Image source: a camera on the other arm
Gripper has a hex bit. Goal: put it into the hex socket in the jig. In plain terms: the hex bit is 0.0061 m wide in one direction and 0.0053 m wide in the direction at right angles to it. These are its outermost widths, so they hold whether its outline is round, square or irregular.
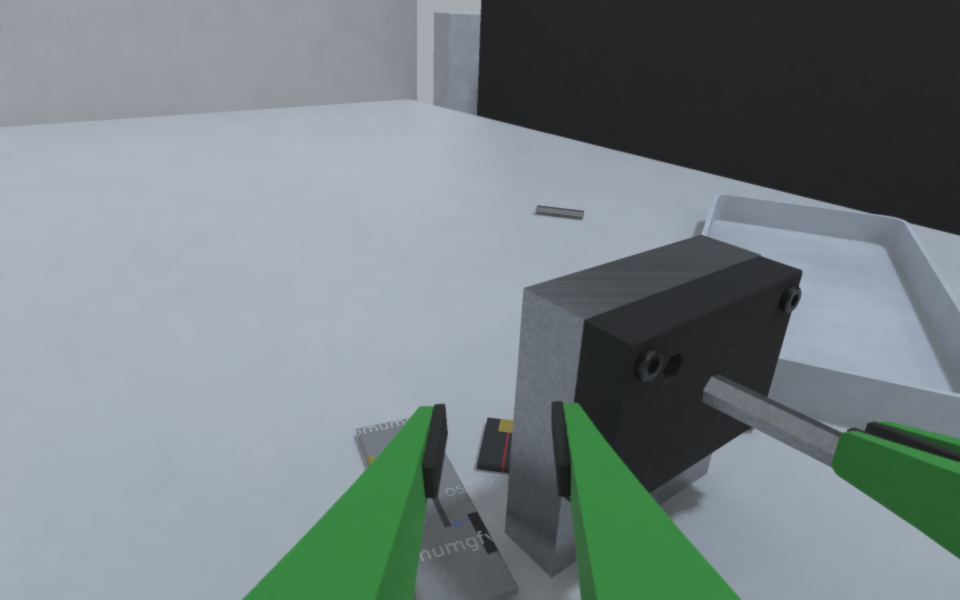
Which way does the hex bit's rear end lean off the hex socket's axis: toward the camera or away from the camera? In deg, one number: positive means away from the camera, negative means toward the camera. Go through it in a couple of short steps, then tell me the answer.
If it were straight, the hex bit would be seen about 67° from end-on
It's seen about 70° from end-on
Its rear end leans 70 - 67 = 3° away from the camera, so its tip points toward the camera
So: +3
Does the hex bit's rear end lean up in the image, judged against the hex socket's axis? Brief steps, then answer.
Tip at [708, 387]
20 mm back along its center line: [816, 439]
If it were straight, that would be at [812, 442]
The difference has a component of 3.7 px up in the image
At about 5.96 px/mm, that's 3.7 / 5.96 = 0.6 mm
Its rear end leans asin(0.6 / 20) = 2° that way, so its tip points down in the image
So: Yes
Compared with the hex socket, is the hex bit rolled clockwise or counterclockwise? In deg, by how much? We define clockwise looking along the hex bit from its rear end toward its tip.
Clockwise, 14°
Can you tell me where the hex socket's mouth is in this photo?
[673, 367]
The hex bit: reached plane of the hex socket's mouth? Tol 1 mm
No
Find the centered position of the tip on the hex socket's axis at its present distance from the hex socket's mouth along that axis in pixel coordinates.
[709, 386]
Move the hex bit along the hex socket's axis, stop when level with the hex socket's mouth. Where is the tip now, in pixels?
[673, 368]
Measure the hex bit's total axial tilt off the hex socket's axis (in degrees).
4°
